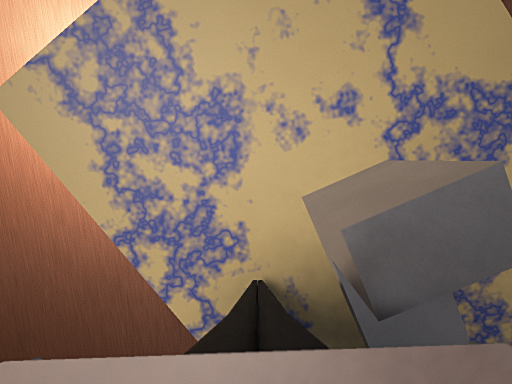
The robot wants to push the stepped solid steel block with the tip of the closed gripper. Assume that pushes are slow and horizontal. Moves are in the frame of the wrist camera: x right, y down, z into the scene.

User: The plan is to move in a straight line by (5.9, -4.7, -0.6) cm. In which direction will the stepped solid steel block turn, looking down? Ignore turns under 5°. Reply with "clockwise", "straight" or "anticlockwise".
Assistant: clockwise
